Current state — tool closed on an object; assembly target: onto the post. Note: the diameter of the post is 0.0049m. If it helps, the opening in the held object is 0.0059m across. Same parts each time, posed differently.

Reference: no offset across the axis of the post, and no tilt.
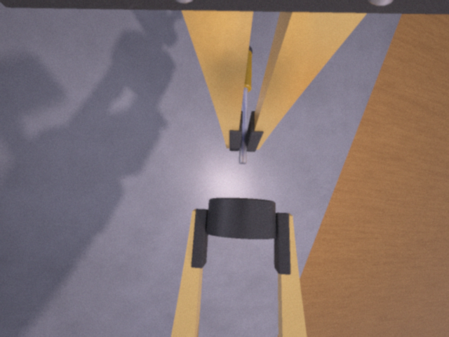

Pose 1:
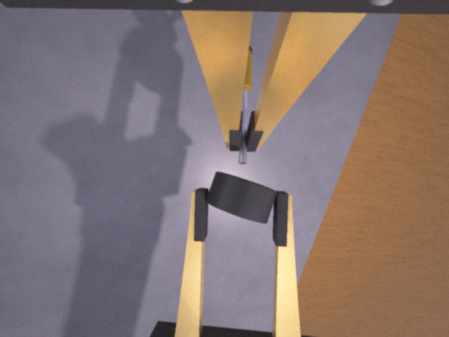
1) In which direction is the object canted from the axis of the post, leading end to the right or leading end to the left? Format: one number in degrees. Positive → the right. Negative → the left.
16.8
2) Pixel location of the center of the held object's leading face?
(245, 181)
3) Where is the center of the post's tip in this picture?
(242, 163)
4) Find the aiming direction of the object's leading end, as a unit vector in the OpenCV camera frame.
[0.32, -0.94, 0.08]
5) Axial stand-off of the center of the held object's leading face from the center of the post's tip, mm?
11 mm

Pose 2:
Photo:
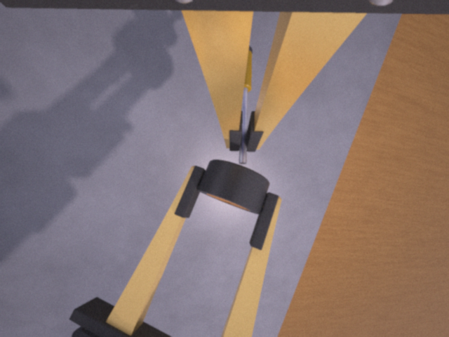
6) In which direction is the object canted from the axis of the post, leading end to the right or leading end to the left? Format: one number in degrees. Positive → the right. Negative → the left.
18.4
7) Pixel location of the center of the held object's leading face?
(239, 172)
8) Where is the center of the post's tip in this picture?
(242, 163)
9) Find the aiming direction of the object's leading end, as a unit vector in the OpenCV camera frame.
[0.36, -0.91, 0.21]
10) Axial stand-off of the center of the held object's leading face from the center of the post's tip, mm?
6 mm

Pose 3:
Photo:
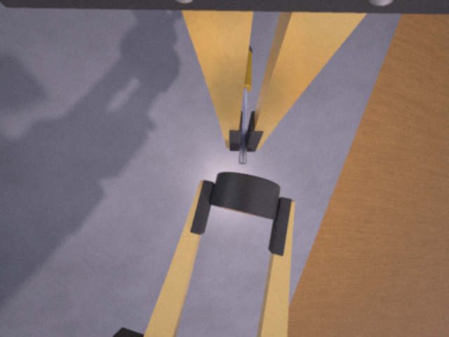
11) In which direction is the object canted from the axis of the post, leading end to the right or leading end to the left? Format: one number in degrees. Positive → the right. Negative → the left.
10.4
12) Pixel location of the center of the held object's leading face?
(248, 180)
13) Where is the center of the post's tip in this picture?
(242, 163)
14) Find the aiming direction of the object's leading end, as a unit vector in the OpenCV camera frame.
[0.23, -0.95, 0.21]
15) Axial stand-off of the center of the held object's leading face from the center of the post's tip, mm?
11 mm

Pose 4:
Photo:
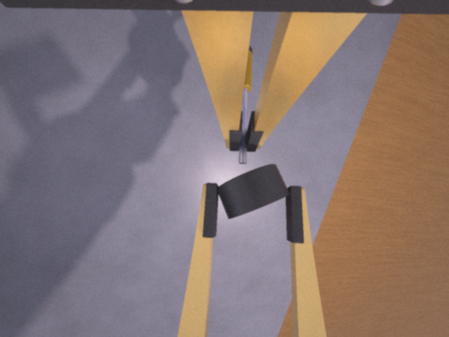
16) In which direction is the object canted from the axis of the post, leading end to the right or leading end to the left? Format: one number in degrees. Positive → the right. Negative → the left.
-24.3
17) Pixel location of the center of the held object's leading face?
(245, 176)
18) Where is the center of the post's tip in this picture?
(242, 163)
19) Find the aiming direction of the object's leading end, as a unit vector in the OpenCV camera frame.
[-0.37, -0.91, 0.19]
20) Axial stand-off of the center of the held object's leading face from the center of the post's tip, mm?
9 mm

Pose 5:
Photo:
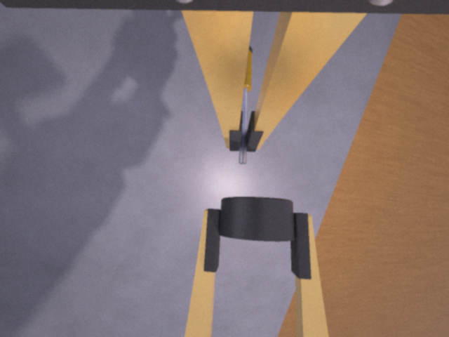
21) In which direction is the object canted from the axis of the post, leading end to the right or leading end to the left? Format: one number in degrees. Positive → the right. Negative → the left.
0.0
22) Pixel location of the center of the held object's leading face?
(256, 200)
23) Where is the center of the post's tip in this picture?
(242, 163)
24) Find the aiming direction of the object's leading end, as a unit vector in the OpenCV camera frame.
[0.05, -0.97, 0.23]
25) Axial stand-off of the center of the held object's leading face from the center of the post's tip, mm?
24 mm

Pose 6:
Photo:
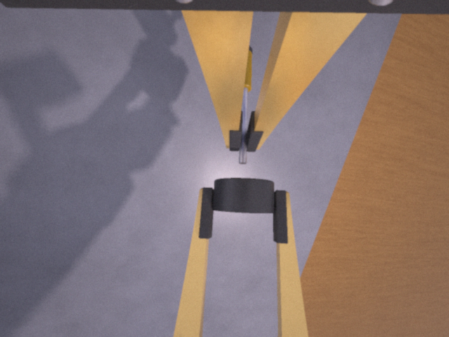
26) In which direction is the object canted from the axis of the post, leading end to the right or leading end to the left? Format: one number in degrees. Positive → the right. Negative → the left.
0.0
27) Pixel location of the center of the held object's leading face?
(243, 181)
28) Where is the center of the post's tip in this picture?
(242, 163)
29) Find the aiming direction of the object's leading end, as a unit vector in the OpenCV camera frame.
[0.04, -0.99, 0.16]
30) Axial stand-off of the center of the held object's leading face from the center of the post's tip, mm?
10 mm
